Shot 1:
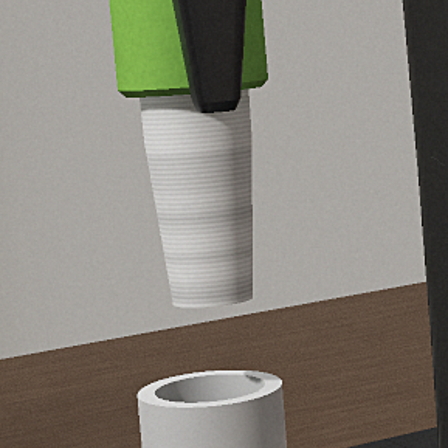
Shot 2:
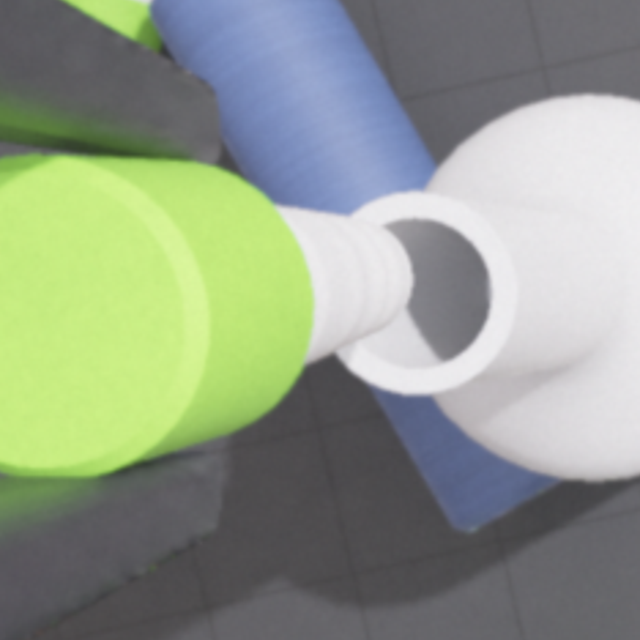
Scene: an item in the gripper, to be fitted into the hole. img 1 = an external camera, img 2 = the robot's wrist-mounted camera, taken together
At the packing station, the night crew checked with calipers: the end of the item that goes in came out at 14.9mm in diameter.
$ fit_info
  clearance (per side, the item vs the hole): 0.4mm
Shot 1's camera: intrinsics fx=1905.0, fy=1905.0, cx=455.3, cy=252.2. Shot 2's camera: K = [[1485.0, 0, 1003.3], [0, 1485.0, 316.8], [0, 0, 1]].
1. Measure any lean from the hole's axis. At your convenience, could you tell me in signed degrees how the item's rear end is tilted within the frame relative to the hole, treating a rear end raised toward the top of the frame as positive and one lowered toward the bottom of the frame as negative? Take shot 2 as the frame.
-3°
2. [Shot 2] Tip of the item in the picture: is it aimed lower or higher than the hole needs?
higher
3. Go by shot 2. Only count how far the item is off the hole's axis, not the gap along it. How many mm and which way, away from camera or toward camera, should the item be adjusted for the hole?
1 mm toward the camera.
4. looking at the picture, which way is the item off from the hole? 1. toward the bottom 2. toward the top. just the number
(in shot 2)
2
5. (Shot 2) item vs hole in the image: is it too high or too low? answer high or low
high
